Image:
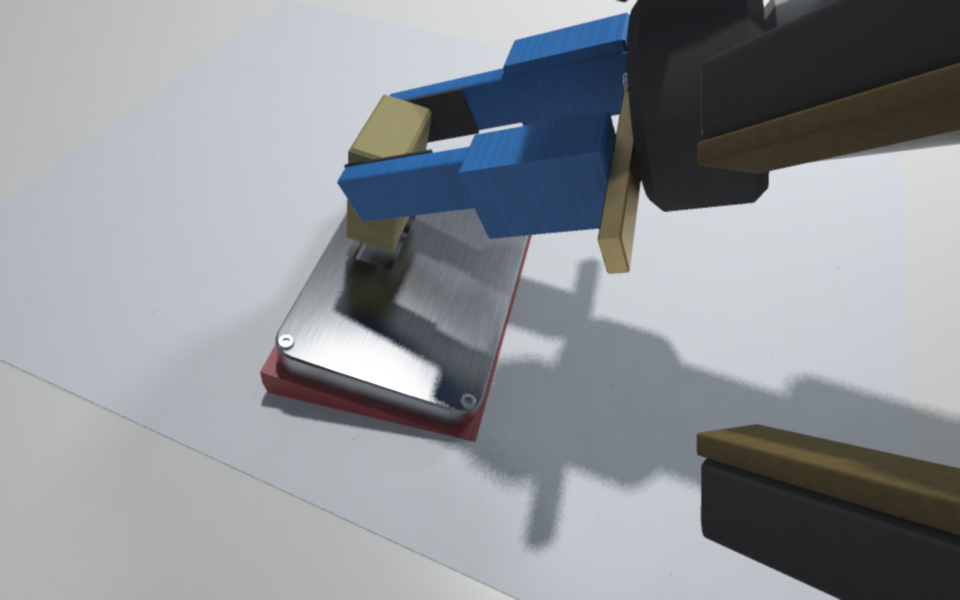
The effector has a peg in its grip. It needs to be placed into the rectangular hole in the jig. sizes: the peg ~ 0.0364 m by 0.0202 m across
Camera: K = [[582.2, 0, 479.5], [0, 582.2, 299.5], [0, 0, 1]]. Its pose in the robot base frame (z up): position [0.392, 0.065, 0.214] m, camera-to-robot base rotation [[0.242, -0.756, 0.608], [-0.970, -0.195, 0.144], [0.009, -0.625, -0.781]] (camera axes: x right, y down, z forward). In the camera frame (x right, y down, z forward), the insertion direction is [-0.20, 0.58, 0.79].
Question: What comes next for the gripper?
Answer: It's lined up and straight, so guide it straight in.

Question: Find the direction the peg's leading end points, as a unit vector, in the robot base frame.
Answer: [0.01, 0.19, -0.98]

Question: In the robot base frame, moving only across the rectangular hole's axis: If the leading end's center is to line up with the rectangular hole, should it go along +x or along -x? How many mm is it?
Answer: 0.0 mm

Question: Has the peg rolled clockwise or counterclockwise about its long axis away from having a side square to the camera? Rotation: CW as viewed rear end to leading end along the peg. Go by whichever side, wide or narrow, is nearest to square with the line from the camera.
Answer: Clockwise

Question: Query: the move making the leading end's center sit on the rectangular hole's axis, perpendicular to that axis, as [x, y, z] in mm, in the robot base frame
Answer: [0.0, 0.0, 0.0]

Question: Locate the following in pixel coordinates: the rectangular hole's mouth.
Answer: [382, 233]

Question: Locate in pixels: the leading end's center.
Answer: [384, 217]

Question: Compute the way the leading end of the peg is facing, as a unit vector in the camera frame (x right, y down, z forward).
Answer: [-0.19, 0.57, 0.80]

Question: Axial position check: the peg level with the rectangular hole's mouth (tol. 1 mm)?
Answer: No

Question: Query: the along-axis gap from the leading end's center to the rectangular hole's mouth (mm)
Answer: 10.6 mm

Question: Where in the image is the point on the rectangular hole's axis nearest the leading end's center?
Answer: [384, 217]

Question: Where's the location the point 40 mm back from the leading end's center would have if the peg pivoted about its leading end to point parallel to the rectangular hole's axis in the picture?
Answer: [391, 146]

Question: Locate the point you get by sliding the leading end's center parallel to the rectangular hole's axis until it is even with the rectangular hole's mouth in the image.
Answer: [382, 233]
